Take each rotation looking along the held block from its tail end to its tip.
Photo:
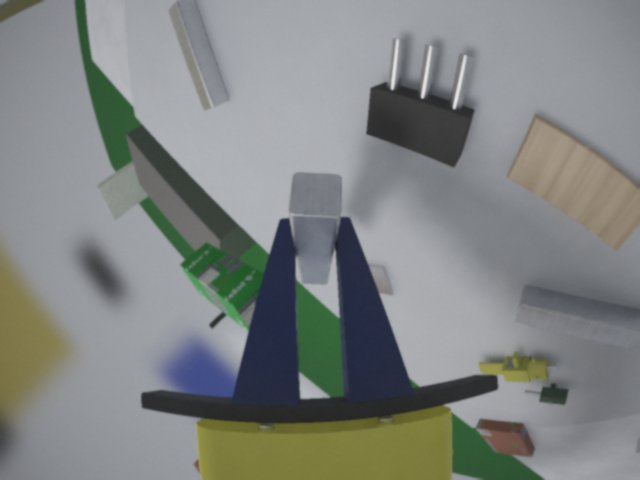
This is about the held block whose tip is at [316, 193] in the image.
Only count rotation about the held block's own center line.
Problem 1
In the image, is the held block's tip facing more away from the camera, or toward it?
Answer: toward
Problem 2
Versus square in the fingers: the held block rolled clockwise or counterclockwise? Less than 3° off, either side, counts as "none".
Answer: counterclockwise
